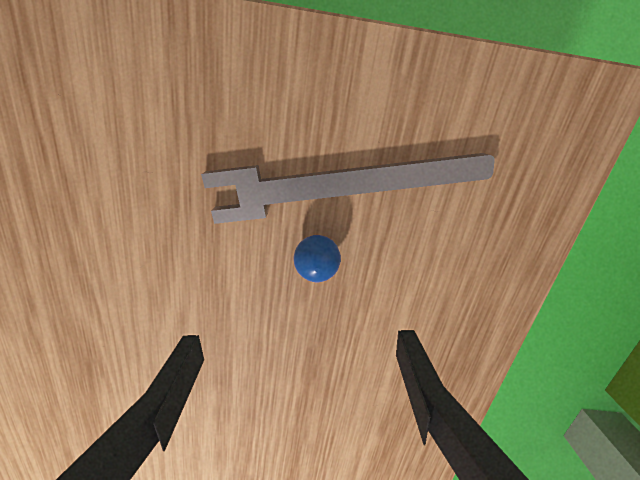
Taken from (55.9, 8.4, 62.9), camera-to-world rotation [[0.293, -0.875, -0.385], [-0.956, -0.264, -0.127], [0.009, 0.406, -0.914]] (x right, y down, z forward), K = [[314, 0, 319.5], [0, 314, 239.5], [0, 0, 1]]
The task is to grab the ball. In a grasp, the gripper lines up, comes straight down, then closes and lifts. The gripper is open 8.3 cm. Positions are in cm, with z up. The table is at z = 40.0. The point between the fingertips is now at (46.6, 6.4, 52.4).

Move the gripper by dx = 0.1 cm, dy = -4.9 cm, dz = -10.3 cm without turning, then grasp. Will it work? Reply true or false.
false
